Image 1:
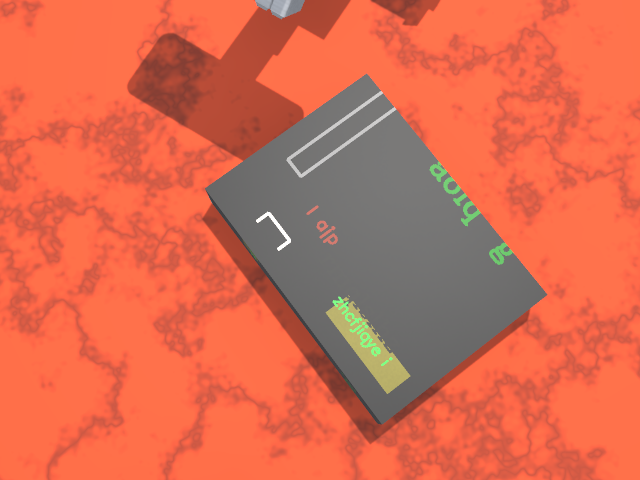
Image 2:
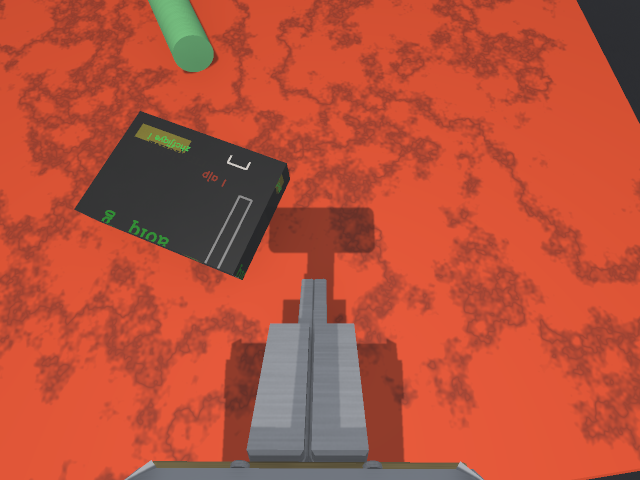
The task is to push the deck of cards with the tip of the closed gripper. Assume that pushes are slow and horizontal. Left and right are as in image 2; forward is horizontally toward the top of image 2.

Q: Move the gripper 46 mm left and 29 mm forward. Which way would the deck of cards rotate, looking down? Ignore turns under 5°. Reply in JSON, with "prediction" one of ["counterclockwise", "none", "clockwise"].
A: {"prediction": "none"}

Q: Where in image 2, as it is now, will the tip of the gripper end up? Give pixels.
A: (232, 237)

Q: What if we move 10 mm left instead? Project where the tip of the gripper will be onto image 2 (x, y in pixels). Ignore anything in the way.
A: (295, 289)

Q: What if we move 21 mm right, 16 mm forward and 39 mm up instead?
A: (361, 240)

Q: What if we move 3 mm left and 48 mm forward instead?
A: (309, 206)
